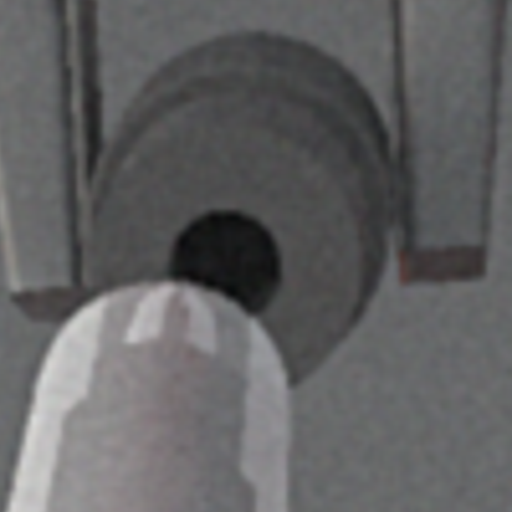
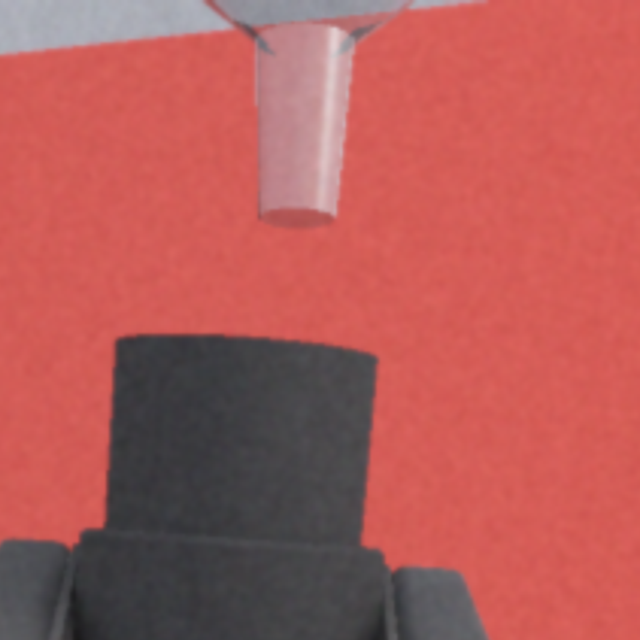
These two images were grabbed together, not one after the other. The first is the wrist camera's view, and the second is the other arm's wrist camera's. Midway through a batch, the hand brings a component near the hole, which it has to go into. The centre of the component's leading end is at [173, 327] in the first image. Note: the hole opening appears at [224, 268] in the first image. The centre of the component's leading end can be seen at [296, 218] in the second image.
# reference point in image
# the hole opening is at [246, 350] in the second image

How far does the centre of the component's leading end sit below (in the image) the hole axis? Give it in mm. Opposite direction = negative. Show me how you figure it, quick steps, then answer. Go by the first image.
Tip at [173, 327], hole at [224, 268]
Gap along the axis ≈ 7.8 mm
Pushed straight in, it lands at [185, 295]
Its miss has a component of 28.0 px down in the image
Scale that way ≈ 17.72 px/mm
Offset = 28.0 / 17.72 = 1.6 mm
=> 1.6
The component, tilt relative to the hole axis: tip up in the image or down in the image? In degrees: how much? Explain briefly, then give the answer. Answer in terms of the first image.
Tip at [173, 327]
20 mm back along its center line: [156, 458]
If it were straight, that would be at [139, 421]
The difference has a component of 36.9 px down in the image
At about 19.89 px/mm, that's 36.9 / 19.89 = 1.9 mm
Its rear end leans asin(1.9 / 20) = 5° that way, so its tip points up in the image
=> 5 degrees up
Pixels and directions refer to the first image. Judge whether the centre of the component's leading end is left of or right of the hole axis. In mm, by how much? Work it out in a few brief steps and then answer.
Tip at [173, 327], hole at [224, 268]
Gap along the axis ≈ 7.8 mm
Pushed straight in, it lands at [185, 295]
Its miss has a component of 38.3 px left
Scale that way ≈ 17.12 px/mm
Offset = 38.3 / 17.12 = 2.2 mm
=> 2.2 mm left
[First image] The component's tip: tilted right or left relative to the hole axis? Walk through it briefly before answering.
Tip at [173, 327]
20 mm back along its center line: [156, 458]
If it were straight, that would be at [139, 421]
The difference has a component of 17.3 px right
At about 19.72 px/mm, that's 17.3 / 19.72 = 0.9 mm
Its rear end leans asin(0.9 / 20) = 3° that way, so its tip points left
=> left
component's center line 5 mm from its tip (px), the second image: [300, 131]
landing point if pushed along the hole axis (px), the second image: [285, 355]
